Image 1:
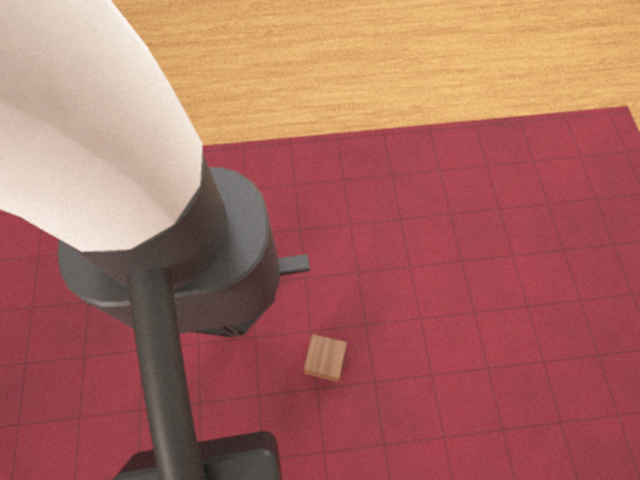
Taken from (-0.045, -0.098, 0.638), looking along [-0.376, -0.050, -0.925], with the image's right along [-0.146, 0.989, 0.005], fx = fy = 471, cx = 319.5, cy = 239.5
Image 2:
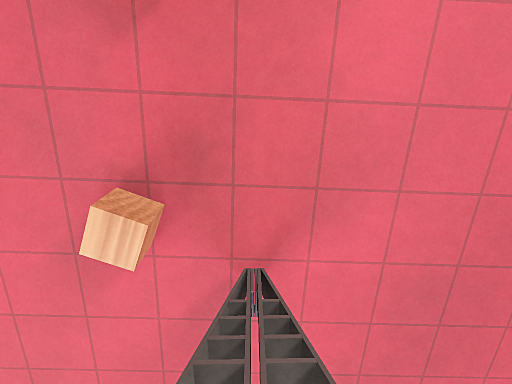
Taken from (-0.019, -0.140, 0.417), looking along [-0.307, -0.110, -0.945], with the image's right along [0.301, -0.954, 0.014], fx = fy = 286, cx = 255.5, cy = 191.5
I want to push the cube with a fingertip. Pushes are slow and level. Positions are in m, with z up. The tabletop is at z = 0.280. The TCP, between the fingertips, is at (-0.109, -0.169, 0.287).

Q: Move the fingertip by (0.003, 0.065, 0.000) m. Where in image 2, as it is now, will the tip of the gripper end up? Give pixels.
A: (134, 243)

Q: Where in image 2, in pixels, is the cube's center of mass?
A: (124, 227)

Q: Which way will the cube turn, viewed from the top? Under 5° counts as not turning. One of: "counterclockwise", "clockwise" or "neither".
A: clockwise
